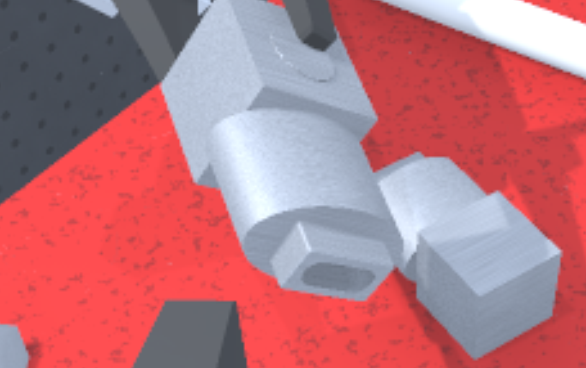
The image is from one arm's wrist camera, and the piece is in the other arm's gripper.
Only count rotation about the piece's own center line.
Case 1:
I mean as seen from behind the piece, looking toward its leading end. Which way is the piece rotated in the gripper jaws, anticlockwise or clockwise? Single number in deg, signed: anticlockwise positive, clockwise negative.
-11

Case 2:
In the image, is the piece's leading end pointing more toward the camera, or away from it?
Toward

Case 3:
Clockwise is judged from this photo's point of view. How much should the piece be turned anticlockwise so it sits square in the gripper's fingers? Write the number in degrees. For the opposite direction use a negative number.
-11

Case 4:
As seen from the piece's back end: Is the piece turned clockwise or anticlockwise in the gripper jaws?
Clockwise
